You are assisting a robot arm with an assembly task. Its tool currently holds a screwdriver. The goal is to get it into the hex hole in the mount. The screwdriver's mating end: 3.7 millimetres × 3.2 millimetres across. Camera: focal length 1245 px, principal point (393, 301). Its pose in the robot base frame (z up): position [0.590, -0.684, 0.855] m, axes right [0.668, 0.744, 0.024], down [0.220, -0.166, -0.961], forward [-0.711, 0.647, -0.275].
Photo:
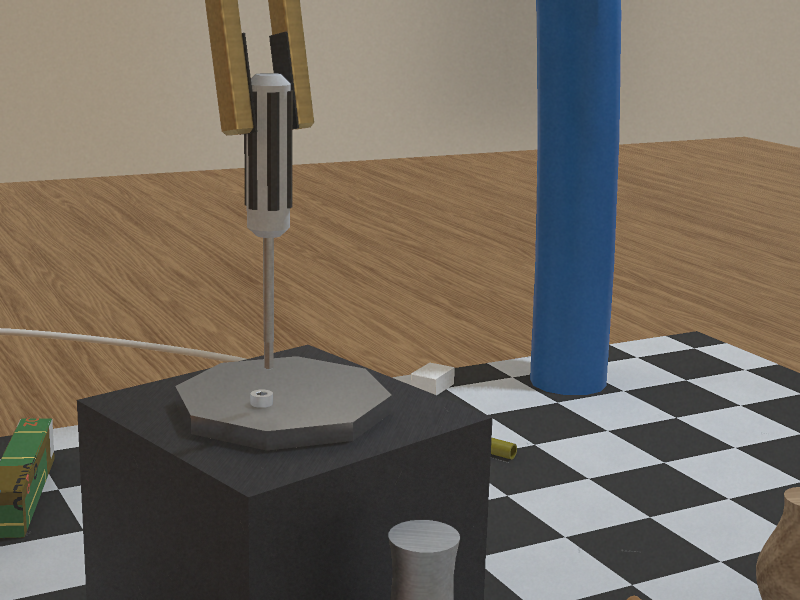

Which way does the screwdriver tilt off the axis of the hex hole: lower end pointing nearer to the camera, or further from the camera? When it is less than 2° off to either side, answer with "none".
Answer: none
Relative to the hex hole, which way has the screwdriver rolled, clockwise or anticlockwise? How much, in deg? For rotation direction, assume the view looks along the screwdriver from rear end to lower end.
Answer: Hard to tell from this view: somewhere between 7° clockwise and 37° anticlockwise. A closer look or another angle would help.
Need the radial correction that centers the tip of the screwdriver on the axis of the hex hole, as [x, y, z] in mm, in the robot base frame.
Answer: [-4.3, 0.0, 0.0]
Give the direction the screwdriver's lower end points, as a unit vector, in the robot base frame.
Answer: [0.00, 0.00, -1.00]
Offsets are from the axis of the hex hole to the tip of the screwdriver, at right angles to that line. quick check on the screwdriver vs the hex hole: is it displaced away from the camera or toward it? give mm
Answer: toward the camera, 3.5 mm
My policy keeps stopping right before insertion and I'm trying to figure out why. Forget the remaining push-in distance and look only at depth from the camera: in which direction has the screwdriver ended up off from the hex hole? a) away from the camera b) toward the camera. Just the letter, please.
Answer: b
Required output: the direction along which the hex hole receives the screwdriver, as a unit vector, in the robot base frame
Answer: [0.00, 0.00, -1.00]
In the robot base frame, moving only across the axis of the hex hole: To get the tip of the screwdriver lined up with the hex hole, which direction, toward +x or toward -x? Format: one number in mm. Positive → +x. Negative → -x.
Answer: -4.3
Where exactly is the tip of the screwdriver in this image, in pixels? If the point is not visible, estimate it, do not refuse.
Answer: (268, 368)
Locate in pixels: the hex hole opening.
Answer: (261, 393)
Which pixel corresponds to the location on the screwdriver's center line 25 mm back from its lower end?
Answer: (268, 299)
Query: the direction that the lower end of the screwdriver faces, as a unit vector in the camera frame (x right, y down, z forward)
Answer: [-0.03, 0.96, 0.27]
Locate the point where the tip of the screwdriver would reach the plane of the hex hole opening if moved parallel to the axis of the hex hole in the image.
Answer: (268, 396)
